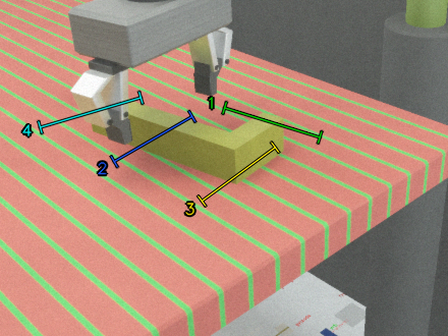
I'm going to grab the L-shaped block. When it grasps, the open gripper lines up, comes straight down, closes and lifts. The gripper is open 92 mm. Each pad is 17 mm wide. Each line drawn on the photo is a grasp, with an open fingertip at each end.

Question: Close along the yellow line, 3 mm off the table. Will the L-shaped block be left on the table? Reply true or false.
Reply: true
